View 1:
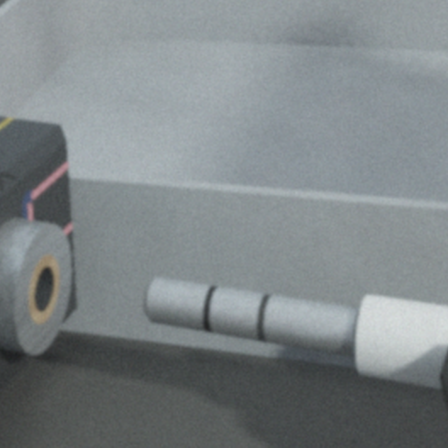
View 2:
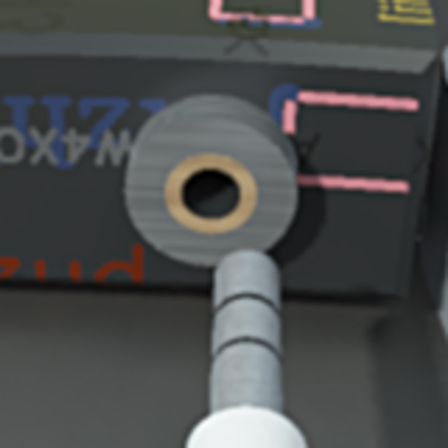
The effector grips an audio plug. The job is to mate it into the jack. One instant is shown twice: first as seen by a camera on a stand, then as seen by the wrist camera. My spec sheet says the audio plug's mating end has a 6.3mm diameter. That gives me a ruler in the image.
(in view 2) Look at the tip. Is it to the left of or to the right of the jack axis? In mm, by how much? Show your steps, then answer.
Tip at (246, 272), jack at (210, 194)
Gap along the axis ≈ 14.3 mm
Pushed straight in, it lands at (250, 203)
Its miss has a component of 40.4 px to the right
Scale that way ≈ 9.2 px/mm
Offset = 40.4 / 9.2 = 4.4 mm
Answer: 4.4 mm right
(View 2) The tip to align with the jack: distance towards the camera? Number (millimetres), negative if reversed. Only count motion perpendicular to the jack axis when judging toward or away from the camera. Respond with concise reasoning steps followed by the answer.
View 2: tip at (246, 272), jack at (210, 194)
View 1: tip at (148, 299), jack at (44, 289)
Let g be the gap along the axis, d the offset away from view 2's camera, and s the offset to the right in view 2
s ≈ 4.4 mm
In view 2 it looks 7.6 mm out along the axis: 0.49 g + 0.87 d - 0.02 s = 7.6
In view 1 it looks 14.7 mm out along the axis: 0.91 g + 0.2 d + 0.36 s = 14.7
Solving: g = 14.2 mm, d = 0.8 mm
Answer: 0.8
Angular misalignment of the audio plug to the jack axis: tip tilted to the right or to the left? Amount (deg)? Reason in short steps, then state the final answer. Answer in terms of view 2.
Tip at (246, 272)
20 mm back along its center line: (246, 387)
If it were straight, that would be at (240, 389)
The difference has a component of 6.1 px to the right
At about 11.06 px/mm, that's 6.1 / 11.06 = 0.6 mm
Its tail end leans asin(0.6 / 20) = 2° that way, so its tip points to the left
Answer: 2° left
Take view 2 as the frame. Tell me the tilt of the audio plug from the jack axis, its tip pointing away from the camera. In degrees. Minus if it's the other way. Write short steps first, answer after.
Tip at (246, 272)
20 mm back along its center line: (246, 387)
If it were straight, that would be at (240, 389)
The difference has a component of 2.9 px nearer to the camera
At about 8.8 px/mm, that's 2.9 / 8.8 = 0.3 mm
Its tail end leans asin(0.3 / 20) = 1° that way, so its tip points further from the camera
Answer: 1
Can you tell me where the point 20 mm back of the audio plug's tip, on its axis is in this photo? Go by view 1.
(288, 322)
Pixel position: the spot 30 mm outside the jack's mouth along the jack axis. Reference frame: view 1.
(246, 329)
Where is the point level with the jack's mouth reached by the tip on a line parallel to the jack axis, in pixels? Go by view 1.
(57, 281)
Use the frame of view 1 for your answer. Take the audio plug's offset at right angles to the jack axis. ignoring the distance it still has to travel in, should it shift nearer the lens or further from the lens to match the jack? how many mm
nearer the lens, 4.2 mm
